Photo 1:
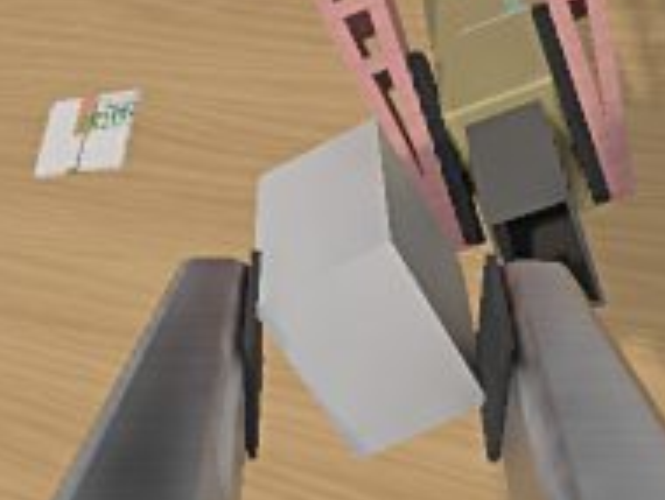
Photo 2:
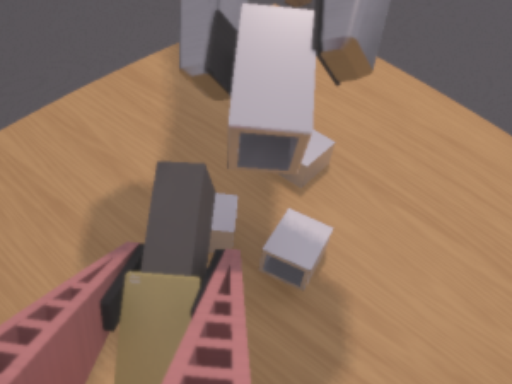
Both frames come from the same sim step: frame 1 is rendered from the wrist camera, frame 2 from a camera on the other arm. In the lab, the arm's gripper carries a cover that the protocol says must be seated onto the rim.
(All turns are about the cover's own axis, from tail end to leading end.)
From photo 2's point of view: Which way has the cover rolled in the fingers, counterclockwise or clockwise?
clockwise
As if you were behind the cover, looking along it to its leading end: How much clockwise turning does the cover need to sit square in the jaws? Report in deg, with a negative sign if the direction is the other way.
30
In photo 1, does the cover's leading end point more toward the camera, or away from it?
away
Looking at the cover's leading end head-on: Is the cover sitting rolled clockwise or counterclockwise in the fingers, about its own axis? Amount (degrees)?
clockwise, 30 deg
